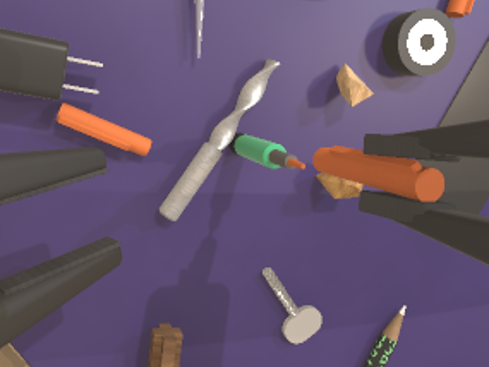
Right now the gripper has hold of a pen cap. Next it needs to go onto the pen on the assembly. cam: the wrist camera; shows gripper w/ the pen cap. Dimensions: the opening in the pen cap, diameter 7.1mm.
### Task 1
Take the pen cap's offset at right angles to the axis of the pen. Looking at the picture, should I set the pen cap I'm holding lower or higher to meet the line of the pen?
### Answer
lower
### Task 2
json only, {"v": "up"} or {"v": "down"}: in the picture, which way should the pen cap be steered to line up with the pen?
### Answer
{"v": "down"}
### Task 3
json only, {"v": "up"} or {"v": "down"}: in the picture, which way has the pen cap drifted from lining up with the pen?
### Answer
{"v": "up"}
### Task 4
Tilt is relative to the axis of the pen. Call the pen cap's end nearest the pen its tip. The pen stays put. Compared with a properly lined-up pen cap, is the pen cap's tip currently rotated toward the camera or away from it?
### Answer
The tip is rotated 2° toward the camera.
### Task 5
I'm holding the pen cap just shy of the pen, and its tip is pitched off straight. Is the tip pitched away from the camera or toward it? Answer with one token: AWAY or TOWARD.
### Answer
TOWARD
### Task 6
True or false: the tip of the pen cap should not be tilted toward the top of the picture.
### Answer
False
